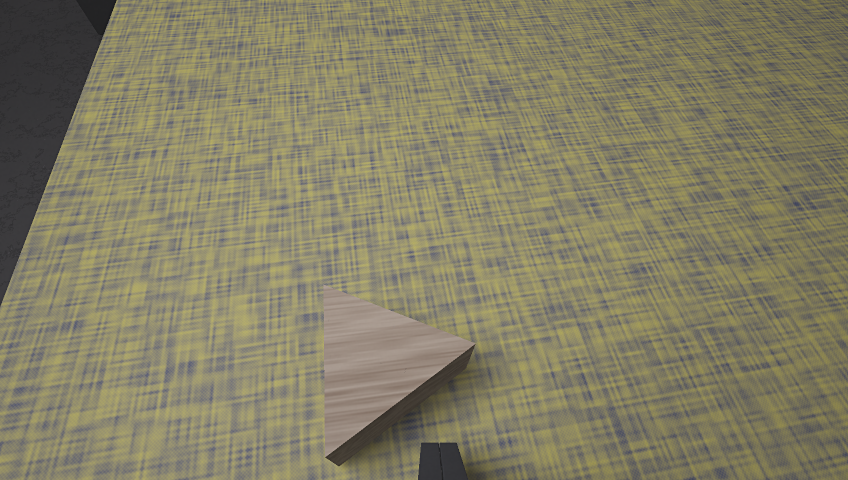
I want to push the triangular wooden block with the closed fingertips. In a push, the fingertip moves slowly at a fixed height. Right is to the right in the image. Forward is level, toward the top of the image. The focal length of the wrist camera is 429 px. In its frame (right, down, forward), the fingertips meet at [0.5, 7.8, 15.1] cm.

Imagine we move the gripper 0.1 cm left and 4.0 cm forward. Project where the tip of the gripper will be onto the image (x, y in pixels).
[435, 351]

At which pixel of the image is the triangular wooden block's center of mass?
[378, 368]

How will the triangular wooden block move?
It slides, and turns counterclockwise by about 35° (seen from above).
